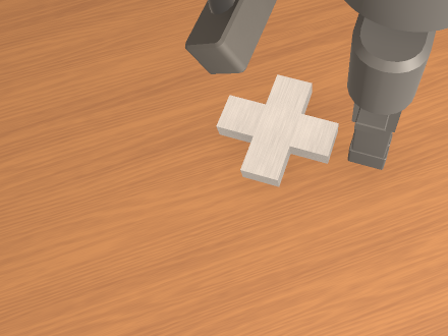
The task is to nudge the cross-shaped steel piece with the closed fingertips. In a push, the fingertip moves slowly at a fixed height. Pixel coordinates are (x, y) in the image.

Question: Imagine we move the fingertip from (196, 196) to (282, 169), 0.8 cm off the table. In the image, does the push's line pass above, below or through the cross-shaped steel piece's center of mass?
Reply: Below it

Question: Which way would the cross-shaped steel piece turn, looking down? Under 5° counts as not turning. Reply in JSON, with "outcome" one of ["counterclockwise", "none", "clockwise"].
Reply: {"outcome": "counterclockwise"}
